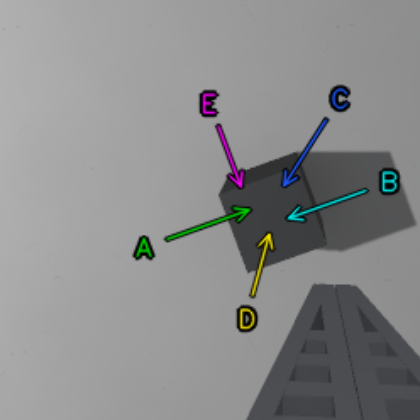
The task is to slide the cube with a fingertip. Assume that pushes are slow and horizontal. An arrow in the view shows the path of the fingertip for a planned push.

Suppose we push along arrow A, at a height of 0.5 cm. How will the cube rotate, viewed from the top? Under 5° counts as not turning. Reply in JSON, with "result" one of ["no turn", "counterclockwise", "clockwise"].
{"result": "no turn"}
